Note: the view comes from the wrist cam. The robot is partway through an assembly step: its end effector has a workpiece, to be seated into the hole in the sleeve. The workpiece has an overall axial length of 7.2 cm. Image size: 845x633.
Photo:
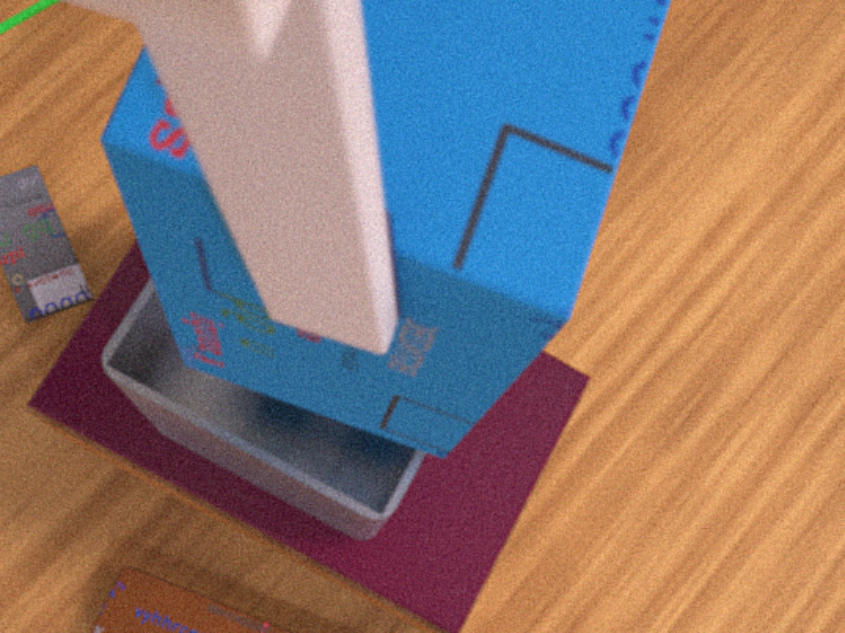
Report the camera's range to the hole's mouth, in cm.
16.7 cm

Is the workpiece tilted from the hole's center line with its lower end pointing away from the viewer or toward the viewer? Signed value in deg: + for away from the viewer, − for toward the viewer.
-2

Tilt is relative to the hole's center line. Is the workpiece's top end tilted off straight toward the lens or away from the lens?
Away from the lens, 2 degrees.

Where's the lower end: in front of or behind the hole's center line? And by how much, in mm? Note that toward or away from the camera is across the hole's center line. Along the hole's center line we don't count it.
behind, 1.7 mm

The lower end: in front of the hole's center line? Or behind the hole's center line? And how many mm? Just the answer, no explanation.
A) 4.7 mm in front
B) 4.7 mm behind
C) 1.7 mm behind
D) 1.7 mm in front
C

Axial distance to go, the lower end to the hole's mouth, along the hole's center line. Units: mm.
6.4 mm

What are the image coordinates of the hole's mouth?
(322,311)

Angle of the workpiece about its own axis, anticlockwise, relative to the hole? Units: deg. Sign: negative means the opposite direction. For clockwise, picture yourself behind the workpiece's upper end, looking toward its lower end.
10

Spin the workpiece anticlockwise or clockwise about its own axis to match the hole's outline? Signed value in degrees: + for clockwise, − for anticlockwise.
10

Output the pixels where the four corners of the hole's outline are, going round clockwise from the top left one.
(265,117), (520,263), (381,515), (105,364)

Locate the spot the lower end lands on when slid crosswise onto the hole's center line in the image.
(322,300)

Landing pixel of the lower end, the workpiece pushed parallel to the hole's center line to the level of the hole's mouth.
(359,305)

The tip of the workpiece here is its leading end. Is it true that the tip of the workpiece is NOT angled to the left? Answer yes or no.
no

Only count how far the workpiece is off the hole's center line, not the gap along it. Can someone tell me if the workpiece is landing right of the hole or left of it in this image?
It's landing right of it.

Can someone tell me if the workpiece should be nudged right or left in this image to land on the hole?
It should be nudged left.

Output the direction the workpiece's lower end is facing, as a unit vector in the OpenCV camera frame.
[-0.20, 0.18, 0.96]

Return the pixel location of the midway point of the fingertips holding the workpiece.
(412,116)

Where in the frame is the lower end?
(361,293)
